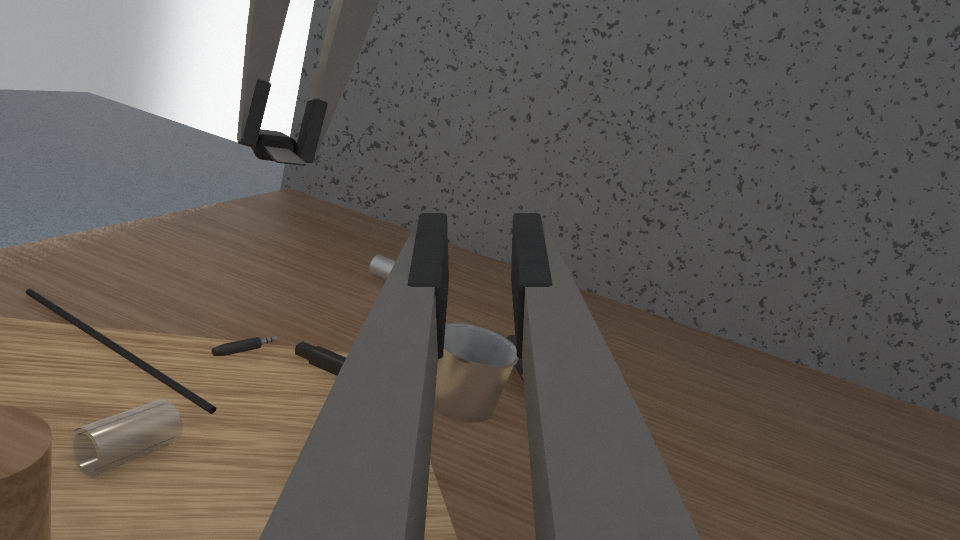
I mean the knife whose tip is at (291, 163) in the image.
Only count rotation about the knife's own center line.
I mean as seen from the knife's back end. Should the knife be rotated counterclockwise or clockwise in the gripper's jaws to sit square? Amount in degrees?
10° counterclockwise

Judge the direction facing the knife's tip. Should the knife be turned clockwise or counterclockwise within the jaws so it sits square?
clockwise
